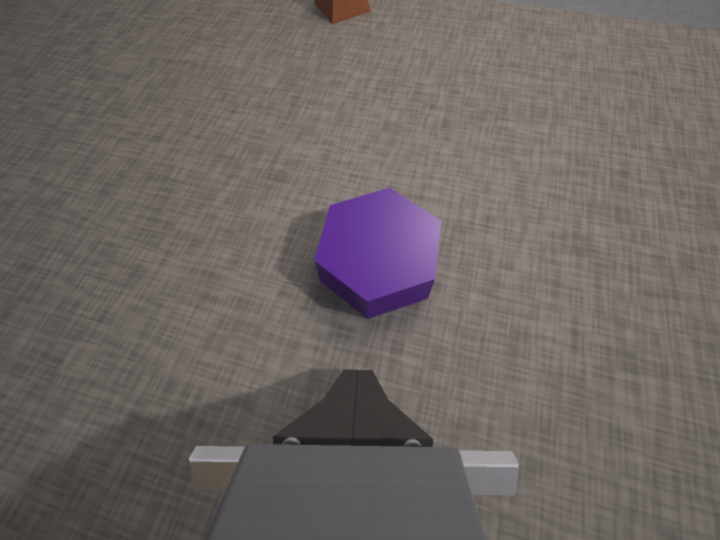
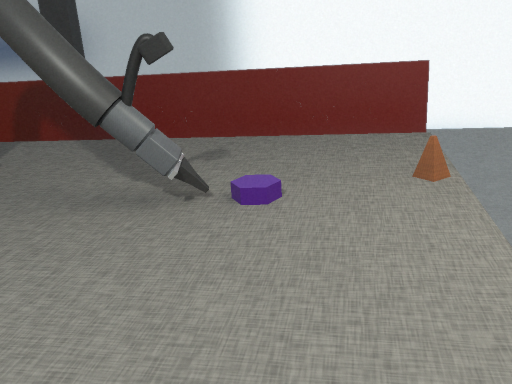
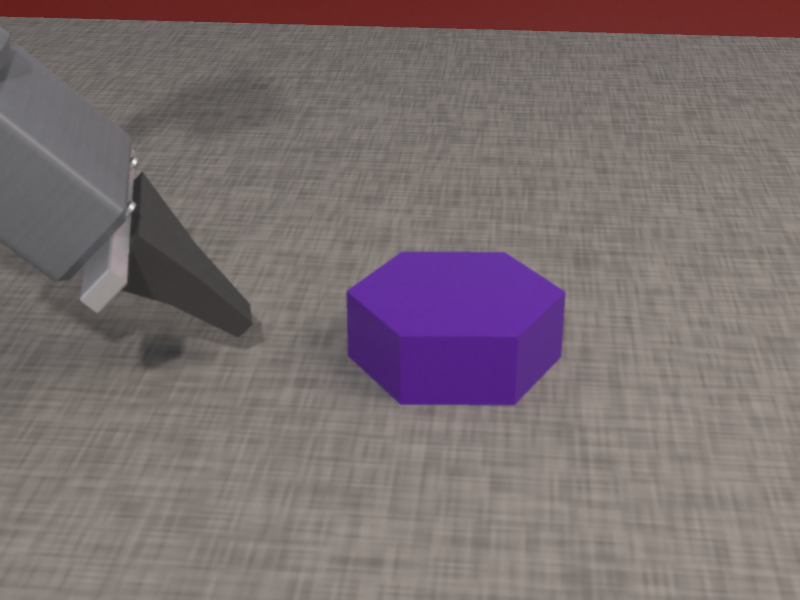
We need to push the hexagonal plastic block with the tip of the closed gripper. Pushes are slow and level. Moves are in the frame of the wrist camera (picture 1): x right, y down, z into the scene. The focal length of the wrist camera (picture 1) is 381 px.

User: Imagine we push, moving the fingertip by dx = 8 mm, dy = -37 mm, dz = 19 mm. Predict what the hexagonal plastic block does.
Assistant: It slides along with almost no turn.

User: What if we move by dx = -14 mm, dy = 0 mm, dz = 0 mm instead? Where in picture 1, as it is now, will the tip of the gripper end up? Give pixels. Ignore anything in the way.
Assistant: (323, 375)

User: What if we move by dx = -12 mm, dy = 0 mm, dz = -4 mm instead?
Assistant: (329, 378)

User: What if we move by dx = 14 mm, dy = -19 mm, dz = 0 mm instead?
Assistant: (391, 329)
